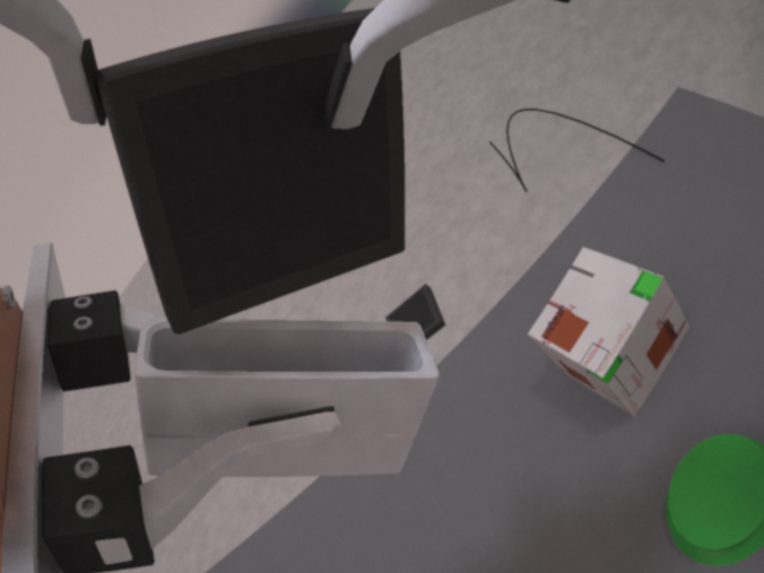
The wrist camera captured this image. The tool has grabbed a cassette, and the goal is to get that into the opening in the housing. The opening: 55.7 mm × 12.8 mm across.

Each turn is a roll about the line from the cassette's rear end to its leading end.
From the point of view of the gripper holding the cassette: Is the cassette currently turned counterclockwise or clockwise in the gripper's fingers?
counterclockwise

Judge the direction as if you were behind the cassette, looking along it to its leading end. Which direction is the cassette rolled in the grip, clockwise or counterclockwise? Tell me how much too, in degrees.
counterclockwise, 20 deg

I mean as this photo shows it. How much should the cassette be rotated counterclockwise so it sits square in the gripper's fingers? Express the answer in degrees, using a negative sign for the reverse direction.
-20

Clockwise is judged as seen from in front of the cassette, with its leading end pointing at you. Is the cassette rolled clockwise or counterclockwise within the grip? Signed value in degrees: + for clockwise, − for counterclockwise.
+20

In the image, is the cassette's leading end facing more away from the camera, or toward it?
away
